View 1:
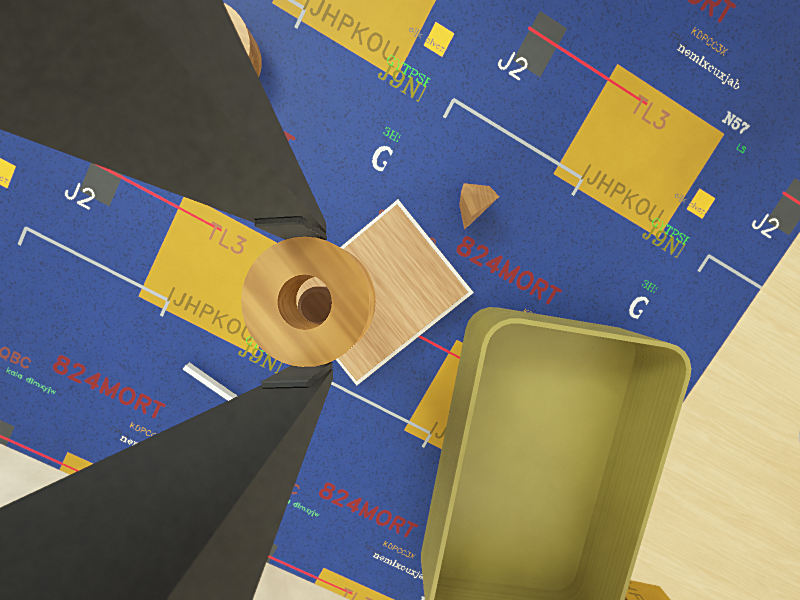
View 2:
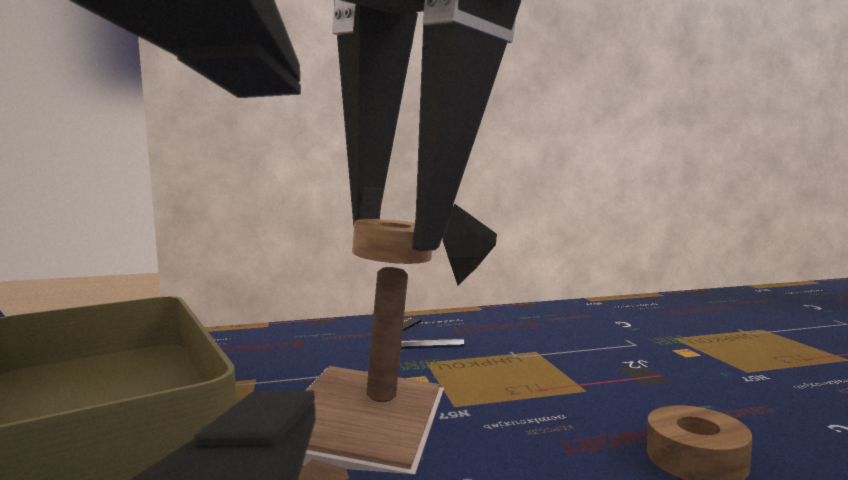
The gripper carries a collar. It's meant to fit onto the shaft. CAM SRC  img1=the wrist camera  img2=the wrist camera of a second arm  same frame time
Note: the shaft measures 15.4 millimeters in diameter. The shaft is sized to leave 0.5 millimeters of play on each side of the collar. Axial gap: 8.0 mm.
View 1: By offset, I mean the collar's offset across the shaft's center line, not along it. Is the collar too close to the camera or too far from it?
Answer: Too close
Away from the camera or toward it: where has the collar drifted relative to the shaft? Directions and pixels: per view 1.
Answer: Toward it
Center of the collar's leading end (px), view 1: [319, 300]
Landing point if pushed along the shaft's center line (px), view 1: [326, 299]
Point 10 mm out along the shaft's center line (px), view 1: [306, 308]
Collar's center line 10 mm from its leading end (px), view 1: [309, 301]
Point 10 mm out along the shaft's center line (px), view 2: [394, 249]
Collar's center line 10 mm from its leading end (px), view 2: [393, 234]
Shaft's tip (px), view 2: [393, 269]
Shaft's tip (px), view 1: [316, 307]
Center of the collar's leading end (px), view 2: [391, 255]
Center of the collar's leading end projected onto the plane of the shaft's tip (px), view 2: [390, 271]
